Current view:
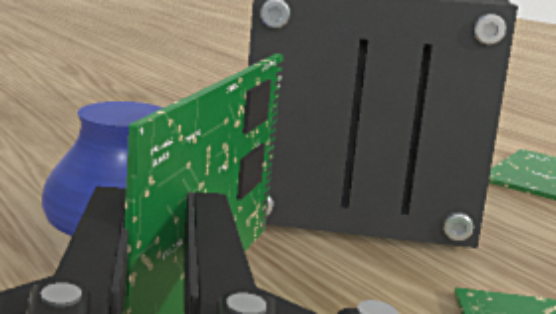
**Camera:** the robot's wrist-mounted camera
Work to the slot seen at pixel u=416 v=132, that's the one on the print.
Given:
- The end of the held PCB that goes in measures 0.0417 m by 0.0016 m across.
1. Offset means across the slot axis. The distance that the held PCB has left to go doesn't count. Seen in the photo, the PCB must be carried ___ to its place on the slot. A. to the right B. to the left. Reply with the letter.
A

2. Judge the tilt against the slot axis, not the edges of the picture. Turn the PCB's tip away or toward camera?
toward

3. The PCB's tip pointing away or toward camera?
away

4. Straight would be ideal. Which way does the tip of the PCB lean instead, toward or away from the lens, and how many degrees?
Away from the lens, 4°

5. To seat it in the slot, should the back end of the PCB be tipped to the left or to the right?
right

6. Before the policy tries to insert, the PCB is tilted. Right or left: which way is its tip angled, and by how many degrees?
Right, 15 degrees
